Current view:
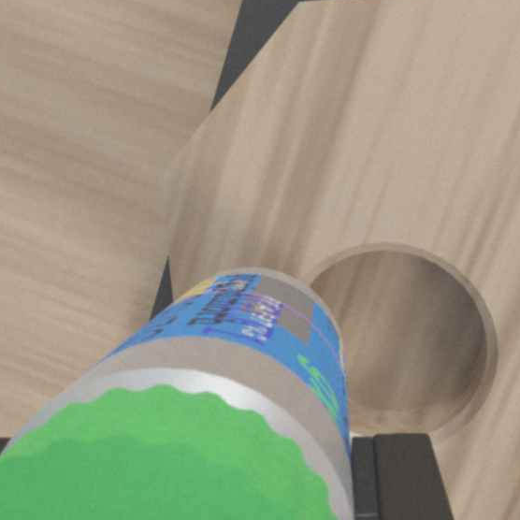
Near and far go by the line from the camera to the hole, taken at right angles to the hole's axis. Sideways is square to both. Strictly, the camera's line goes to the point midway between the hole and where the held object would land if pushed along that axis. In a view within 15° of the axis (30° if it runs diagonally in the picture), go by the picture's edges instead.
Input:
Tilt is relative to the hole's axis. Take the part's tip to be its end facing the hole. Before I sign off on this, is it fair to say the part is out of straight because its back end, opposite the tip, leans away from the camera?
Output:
No
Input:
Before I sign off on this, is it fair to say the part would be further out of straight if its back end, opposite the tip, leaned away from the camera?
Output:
No
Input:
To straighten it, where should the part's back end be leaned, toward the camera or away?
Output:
It should be leaned away from the camera.
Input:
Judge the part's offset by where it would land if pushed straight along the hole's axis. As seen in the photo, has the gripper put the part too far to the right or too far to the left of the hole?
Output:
It has put it too far to the left.
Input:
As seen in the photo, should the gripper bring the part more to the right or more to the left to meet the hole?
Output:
It should bring it more to the right.
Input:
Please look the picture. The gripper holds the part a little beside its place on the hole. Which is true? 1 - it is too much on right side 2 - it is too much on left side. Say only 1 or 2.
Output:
2
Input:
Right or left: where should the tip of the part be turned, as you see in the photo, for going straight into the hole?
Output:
right
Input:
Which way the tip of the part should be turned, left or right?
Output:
It should be turned to the right.
